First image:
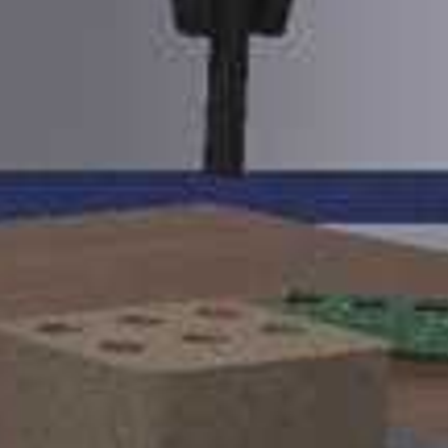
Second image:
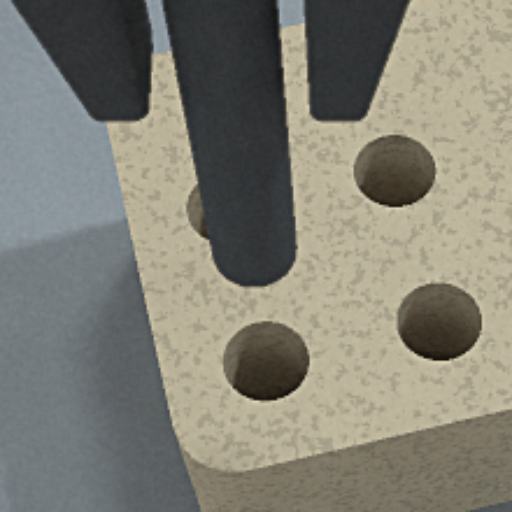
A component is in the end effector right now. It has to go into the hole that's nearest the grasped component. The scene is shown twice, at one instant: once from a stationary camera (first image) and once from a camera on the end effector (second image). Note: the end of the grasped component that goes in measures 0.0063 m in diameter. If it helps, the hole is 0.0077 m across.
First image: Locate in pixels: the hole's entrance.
(219, 312)
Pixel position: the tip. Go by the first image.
(223, 175)
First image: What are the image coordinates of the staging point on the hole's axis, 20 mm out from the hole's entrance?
(225, 187)
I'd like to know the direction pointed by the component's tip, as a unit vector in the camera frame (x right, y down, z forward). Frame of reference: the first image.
[-0.04, 0.98, 0.21]
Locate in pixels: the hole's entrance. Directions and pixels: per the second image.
(266, 360)
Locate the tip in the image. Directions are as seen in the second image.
(254, 249)
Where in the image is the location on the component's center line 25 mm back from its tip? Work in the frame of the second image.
(226, 48)
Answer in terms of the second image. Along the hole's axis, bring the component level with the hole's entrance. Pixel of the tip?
(270, 364)
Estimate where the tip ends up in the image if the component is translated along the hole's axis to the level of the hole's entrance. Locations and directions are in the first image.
(216, 312)
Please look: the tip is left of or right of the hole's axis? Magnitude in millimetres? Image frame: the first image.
Left, 0.6 mm
